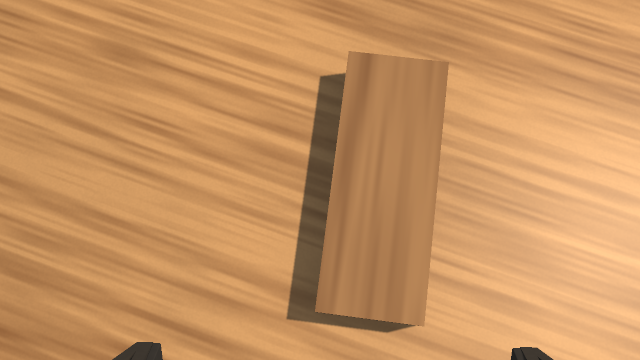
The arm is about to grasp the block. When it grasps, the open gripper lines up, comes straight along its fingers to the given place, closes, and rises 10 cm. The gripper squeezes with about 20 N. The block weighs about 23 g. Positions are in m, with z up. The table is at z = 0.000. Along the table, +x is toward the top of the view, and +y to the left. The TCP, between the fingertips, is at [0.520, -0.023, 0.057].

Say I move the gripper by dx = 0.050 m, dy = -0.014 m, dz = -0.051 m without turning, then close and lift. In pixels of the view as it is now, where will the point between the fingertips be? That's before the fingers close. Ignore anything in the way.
[382, 173]

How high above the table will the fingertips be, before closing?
0.006 m

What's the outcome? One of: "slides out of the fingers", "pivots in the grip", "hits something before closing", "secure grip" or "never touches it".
secure grip
